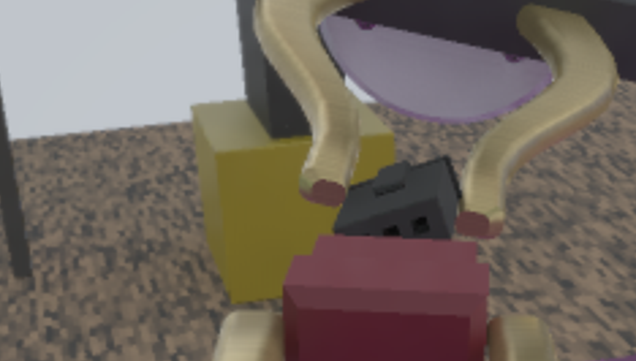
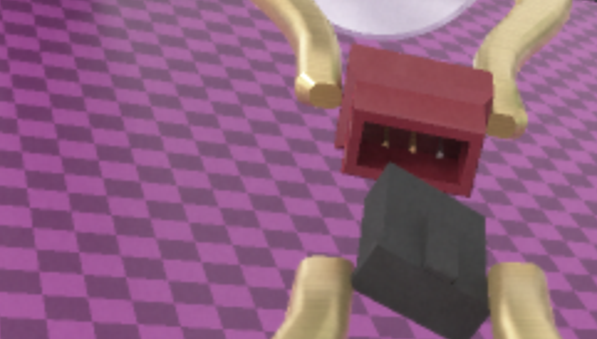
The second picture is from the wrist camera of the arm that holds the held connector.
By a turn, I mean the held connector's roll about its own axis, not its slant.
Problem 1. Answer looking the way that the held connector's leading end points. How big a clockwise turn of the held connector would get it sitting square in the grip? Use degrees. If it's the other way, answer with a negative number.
-31
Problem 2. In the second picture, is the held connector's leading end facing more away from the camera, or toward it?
away
